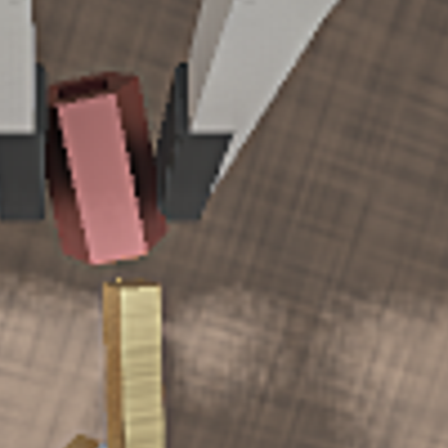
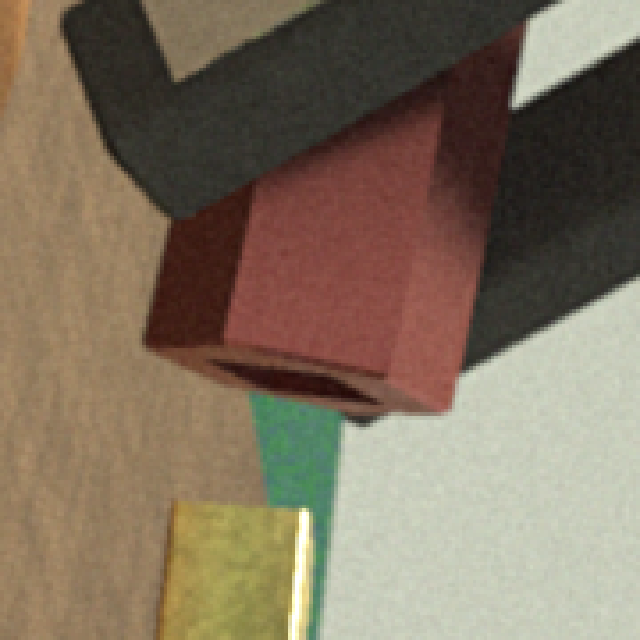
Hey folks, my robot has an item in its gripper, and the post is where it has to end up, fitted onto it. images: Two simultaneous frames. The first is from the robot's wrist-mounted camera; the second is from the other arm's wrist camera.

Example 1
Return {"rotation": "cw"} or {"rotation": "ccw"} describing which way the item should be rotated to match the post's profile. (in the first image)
{"rotation": "ccw"}
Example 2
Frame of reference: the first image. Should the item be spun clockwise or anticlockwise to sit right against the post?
anticlockwise
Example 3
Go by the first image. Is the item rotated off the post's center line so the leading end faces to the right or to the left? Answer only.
right
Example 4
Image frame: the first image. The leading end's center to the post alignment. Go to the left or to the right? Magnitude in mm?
right, 2.0 mm
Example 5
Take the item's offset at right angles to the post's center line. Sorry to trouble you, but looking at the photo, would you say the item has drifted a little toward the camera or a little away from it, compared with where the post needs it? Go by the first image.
toward
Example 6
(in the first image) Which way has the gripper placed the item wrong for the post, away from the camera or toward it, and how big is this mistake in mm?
Toward the camera, 3.1 mm.
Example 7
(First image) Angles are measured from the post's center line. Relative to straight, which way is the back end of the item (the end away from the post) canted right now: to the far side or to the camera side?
Camera side
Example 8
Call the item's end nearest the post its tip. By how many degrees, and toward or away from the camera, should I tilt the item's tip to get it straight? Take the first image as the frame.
13 degrees, toward the camera.
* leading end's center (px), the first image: x=115, y=244
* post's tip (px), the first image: x=130, y=284
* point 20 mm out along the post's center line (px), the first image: x=127, y=140
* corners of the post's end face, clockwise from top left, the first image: x=101, y=283, x=141, y=278, x=161, y=285, x=120, y=290
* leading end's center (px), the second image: x=295, y=382
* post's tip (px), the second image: x=243, y=529
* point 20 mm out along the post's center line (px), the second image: x=282, y=154
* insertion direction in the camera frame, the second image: [-0.10, 0.90, -0.42]
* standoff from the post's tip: 6.2 mm
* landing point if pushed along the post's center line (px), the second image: x=283, y=509
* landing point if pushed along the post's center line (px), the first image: x=117, y=288
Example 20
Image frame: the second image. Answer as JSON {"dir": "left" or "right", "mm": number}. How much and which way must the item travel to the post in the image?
{"dir": "left", "mm": 1.7}
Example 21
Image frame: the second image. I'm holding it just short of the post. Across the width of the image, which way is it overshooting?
To the right.
